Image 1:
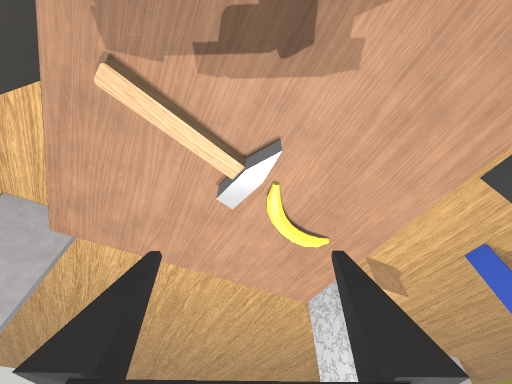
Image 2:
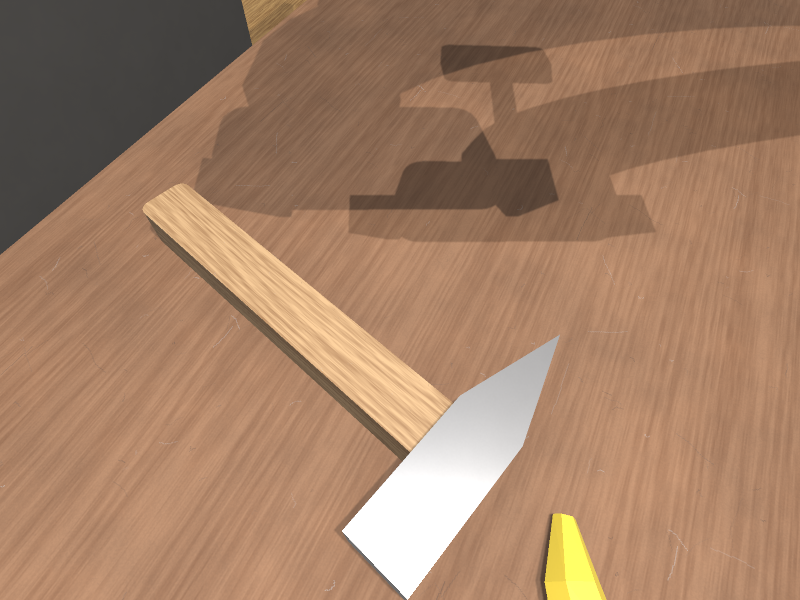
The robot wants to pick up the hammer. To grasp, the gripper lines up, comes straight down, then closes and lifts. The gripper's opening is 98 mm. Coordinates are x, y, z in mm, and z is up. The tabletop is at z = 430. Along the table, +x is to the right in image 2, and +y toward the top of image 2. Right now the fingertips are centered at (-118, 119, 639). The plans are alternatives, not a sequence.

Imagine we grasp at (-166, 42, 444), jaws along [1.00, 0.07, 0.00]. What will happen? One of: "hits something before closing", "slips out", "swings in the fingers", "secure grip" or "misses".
hits something before closing

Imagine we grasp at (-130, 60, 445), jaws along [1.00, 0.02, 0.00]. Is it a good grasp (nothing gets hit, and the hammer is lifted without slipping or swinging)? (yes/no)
no

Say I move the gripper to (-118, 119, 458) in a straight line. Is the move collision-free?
Yes.

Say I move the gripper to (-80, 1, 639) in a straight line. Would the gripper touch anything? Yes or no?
No
